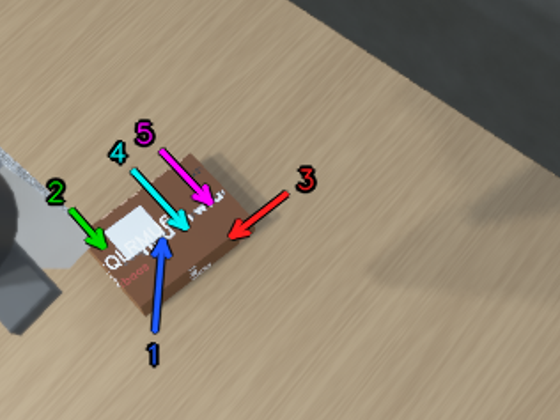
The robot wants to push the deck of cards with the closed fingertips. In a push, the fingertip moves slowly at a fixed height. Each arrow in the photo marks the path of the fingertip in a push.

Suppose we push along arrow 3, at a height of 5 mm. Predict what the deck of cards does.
It slides, and turns clockwise by about 15° (seen from above).

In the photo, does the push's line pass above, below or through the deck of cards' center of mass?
Below it

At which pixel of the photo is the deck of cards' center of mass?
[168, 233]
